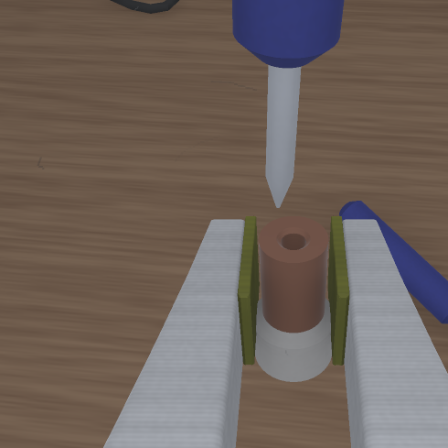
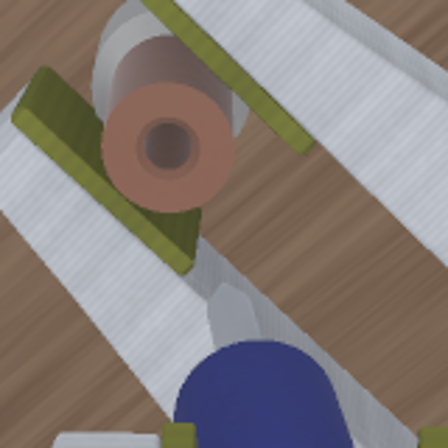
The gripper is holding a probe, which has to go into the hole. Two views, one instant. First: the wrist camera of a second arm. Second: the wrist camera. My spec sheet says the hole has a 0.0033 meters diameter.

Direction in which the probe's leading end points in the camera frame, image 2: [-0.13, -0.48, 0.87]
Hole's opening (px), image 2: (168, 148)
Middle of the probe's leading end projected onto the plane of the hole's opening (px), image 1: (279, 275)
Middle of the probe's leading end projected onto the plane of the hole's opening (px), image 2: (222, 231)
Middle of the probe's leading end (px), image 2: (223, 285)
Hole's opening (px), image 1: (293, 238)
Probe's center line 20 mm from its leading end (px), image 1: (286, 30)
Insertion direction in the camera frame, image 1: [0.02, 0.73, 0.68]
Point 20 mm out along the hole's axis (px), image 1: (293, 97)
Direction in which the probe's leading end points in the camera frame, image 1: [-0.04, 0.69, 0.72]
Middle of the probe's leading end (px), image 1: (278, 206)

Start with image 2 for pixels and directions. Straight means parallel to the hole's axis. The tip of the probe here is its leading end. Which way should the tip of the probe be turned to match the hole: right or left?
Right

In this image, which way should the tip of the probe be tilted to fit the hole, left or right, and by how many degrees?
Right, 5 degrees
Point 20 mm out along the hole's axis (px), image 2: (161, 249)

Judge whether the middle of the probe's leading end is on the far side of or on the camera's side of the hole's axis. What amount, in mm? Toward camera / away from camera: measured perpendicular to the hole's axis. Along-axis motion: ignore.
Far side, 5.7 mm
